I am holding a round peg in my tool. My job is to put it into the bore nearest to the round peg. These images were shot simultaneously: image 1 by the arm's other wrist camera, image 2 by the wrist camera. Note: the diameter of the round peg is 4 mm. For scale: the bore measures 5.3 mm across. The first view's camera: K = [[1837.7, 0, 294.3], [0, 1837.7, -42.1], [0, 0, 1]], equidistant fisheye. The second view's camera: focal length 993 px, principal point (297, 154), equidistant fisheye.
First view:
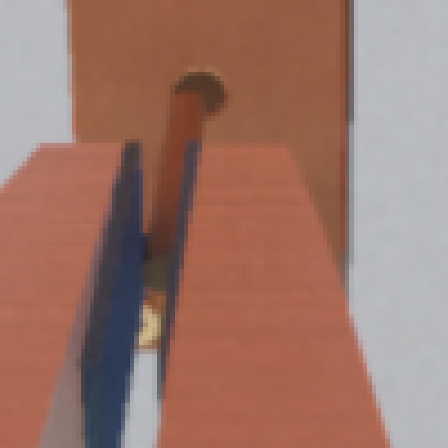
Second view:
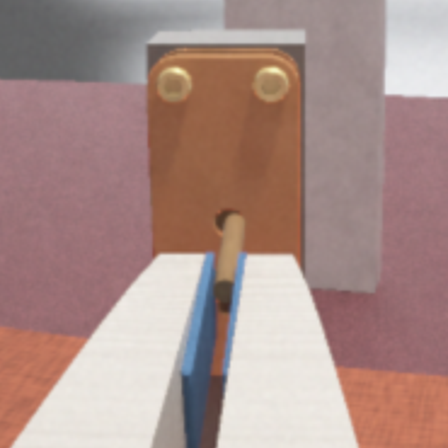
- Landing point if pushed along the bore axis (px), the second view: (235, 220)
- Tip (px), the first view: (186, 108)
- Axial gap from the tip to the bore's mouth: 0.23 cm
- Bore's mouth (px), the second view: (228, 223)
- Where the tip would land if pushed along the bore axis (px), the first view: (188, 99)
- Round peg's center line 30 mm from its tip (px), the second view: (226, 282)
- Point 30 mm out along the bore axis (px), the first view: (185, 237)
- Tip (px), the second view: (235, 224)
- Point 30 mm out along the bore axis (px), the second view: (217, 280)
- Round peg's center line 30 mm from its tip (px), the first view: (165, 254)
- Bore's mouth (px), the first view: (200, 94)
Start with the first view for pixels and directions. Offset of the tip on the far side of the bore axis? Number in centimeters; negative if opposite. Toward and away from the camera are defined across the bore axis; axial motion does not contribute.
0.07
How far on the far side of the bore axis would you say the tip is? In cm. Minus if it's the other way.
0.07
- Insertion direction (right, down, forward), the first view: [0.00, -0.36, 0.93]
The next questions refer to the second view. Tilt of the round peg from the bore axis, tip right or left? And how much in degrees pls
Left, 1°
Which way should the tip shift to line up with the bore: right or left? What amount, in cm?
Left, 0.12 cm
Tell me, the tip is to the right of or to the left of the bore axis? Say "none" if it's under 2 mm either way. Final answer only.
none
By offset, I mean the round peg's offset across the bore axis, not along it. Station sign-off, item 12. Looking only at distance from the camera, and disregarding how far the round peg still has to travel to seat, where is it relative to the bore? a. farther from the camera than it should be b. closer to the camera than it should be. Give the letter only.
b
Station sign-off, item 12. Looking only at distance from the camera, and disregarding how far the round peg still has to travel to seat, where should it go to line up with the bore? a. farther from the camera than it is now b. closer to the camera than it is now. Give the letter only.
a
